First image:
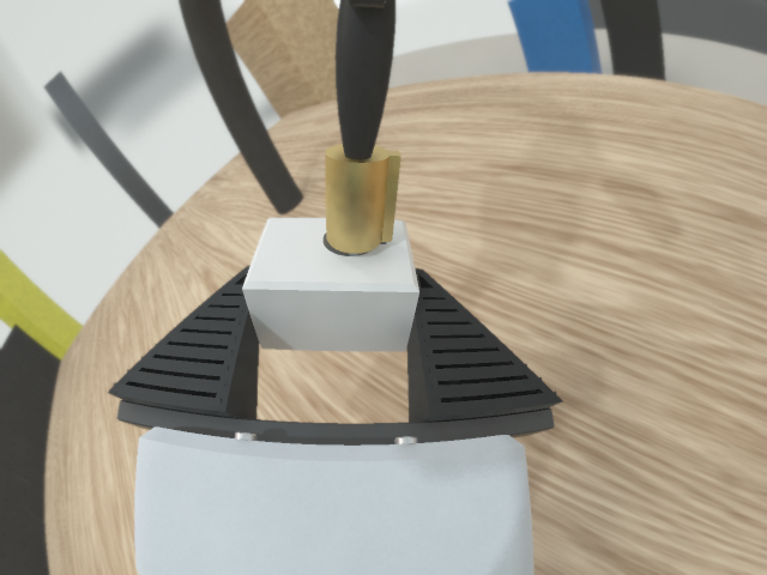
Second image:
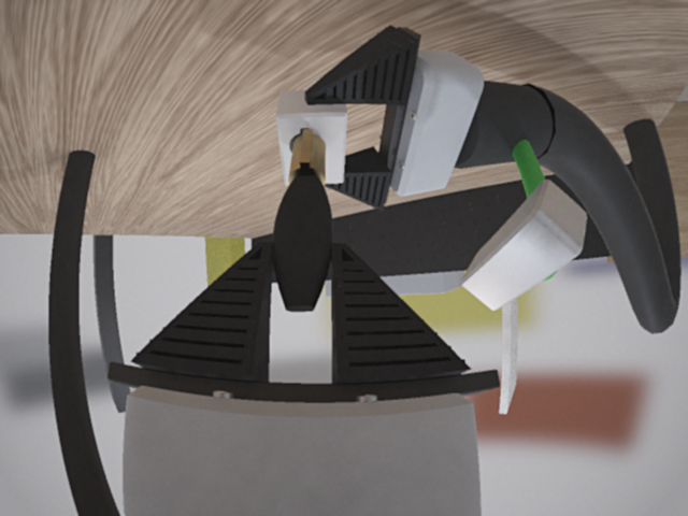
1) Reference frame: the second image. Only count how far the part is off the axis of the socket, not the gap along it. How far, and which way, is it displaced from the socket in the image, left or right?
2 mm right

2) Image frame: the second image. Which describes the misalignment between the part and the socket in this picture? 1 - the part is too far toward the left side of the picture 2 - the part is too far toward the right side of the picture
2

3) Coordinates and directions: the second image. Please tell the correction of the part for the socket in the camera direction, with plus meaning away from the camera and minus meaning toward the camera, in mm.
+1 mm

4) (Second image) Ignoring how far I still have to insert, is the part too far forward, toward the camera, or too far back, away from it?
It's too far forward.

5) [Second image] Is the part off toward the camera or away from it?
toward

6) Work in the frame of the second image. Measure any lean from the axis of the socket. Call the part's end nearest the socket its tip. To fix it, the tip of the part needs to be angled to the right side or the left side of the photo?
It needs to be angled to the left side.

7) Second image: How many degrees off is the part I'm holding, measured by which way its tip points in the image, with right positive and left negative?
3.0°
